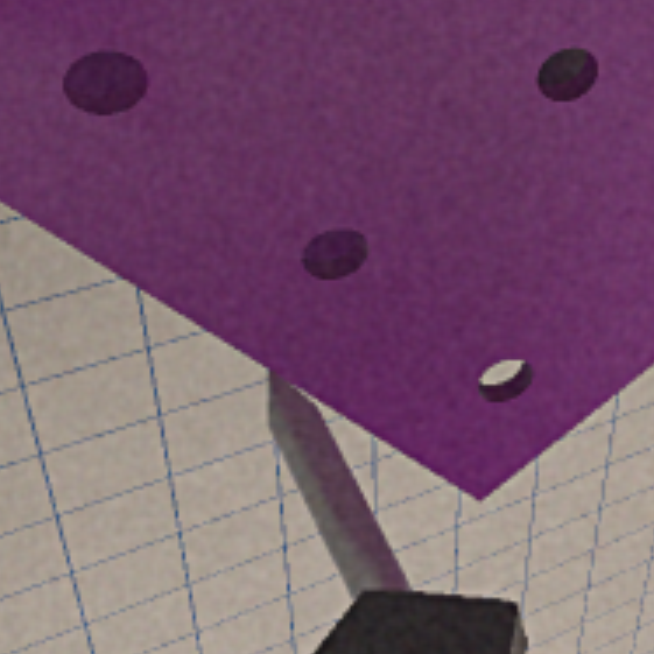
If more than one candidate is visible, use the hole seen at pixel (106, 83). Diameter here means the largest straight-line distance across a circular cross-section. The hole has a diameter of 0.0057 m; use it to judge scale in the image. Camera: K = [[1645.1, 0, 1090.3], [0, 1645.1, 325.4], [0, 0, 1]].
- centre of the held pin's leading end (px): (271,373)
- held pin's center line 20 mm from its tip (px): (355,541)
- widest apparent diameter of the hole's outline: 86 px
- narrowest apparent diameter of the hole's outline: 64 px
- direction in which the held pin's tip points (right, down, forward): [-0.58, -0.58, 0.56]
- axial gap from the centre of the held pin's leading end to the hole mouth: 16.9 mm
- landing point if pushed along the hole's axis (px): (211,245)
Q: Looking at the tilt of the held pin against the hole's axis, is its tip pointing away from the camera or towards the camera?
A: away
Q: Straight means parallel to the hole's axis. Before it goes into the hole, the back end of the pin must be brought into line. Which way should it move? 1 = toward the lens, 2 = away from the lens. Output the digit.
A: 2
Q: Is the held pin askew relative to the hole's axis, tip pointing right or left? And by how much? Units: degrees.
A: left, 1°
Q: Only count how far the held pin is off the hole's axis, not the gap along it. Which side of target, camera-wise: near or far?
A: Far.
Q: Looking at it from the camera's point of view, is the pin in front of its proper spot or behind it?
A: behind
